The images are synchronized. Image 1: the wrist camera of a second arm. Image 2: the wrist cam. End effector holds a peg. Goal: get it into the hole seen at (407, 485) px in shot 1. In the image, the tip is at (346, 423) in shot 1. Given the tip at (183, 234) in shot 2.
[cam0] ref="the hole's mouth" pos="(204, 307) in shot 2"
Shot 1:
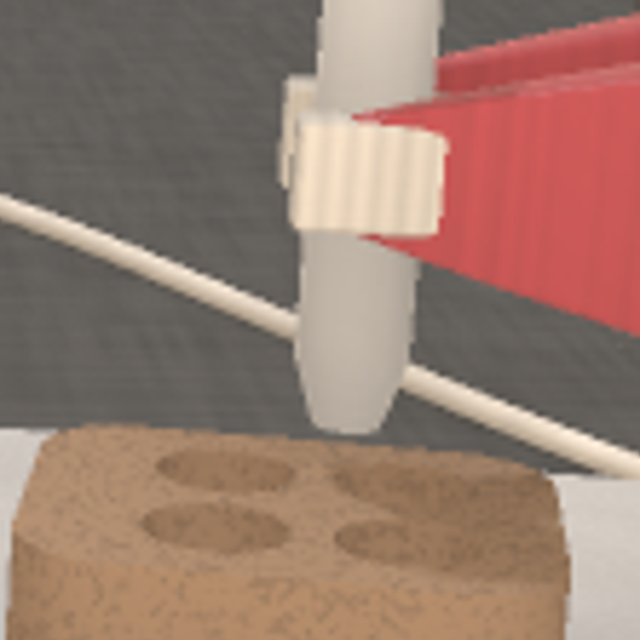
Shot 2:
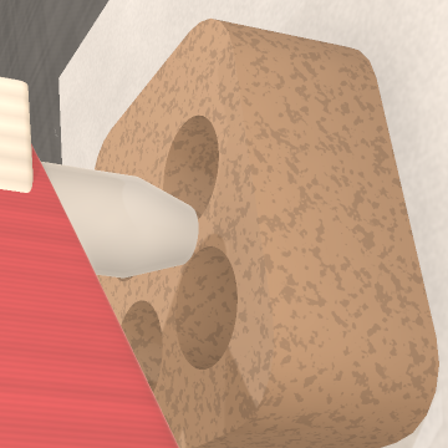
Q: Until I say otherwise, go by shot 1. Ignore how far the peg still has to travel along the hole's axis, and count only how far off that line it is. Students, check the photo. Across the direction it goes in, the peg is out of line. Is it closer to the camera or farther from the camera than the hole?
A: Farther
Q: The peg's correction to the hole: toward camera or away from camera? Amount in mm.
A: Toward camera, 4.2 mm.
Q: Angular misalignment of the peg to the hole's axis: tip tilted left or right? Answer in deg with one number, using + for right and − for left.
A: 0
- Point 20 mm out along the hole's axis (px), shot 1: (426, 274)
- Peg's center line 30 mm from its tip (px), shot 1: (373, 106)
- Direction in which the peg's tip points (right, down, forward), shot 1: [-0.06, 0.96, 0.26]
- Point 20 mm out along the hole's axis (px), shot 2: (26, 285)
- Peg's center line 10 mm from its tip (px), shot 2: (94, 222)
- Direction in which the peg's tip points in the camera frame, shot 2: [0.96, 0.14, 0.25]
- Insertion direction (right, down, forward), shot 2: [0.96, 0.14, 0.25]
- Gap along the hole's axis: 4.1 mm
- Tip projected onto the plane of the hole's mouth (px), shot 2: (219, 239)
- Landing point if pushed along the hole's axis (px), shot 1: (342, 466)
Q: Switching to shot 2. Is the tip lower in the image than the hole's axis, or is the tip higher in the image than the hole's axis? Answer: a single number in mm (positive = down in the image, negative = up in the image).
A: -7.3
